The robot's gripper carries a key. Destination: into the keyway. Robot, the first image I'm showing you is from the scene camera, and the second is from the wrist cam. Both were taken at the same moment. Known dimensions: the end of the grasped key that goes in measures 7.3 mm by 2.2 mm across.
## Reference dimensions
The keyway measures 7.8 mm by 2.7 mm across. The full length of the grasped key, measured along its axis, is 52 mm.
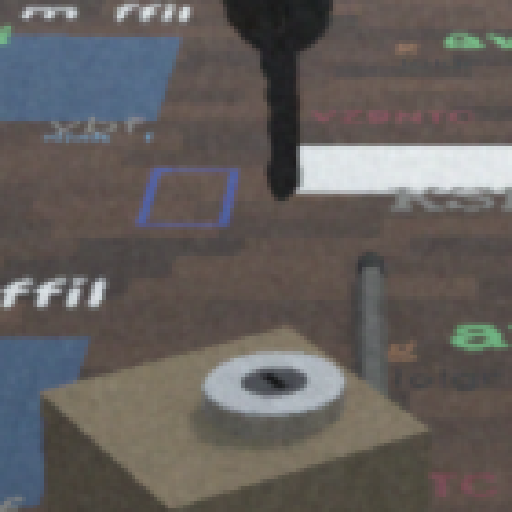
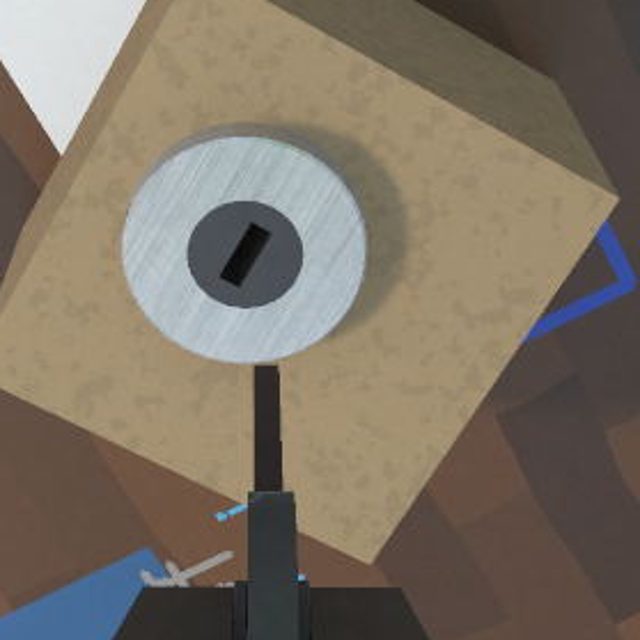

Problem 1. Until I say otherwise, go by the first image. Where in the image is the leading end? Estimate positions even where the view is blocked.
(282, 198)
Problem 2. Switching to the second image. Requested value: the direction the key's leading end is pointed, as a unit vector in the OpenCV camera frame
[-0.05, -0.42, 0.91]
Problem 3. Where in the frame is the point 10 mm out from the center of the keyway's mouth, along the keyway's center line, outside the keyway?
(244, 289)
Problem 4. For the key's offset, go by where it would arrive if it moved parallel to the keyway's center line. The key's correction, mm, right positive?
-2.3 mm
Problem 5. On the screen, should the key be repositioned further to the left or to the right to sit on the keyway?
It should be repositioned further to the left.
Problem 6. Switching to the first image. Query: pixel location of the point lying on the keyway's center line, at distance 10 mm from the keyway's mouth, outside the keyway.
(274, 336)
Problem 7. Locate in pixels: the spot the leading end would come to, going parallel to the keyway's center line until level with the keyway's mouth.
(284, 390)
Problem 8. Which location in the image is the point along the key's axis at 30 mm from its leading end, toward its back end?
(278, 53)
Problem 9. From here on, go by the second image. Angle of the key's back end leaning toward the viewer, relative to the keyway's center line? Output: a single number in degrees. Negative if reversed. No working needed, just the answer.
-1
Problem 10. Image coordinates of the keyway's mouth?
(245, 255)
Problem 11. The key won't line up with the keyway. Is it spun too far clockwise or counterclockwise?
It's spun 29° too far counterclockwise.
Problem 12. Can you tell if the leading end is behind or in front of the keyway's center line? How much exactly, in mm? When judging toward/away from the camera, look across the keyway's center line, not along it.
In front, 3.8 mm
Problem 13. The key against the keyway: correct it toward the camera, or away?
away
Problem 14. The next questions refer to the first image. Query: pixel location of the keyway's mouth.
(274, 381)
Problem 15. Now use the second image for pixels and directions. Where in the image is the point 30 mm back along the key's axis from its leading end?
(268, 566)
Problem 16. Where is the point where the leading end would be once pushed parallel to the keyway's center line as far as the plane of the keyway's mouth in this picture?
(266, 224)
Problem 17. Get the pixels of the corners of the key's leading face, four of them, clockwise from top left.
(253, 375), (278, 375), (278, 396), (253, 396)
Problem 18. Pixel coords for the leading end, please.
(265, 385)
